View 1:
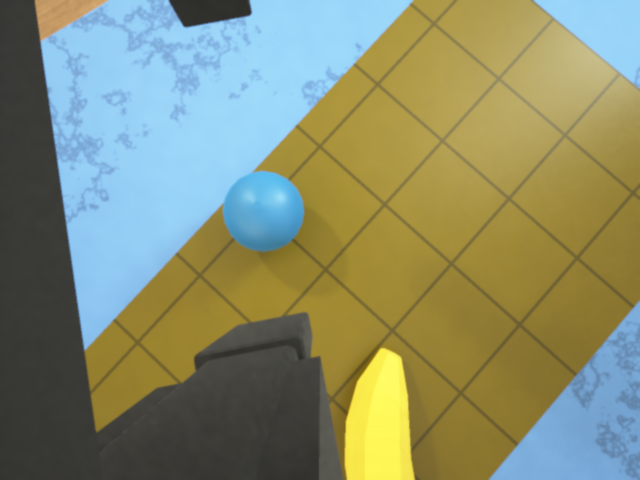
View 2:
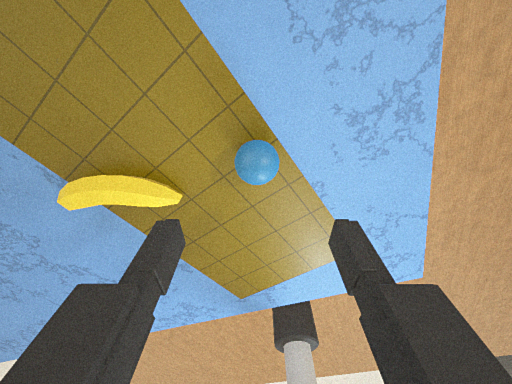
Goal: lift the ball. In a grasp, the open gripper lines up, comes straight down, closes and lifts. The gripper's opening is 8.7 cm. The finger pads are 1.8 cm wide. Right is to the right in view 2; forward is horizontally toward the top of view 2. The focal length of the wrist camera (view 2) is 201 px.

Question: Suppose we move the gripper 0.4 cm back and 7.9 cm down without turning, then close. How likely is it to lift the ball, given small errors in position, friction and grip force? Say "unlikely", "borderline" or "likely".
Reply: likely
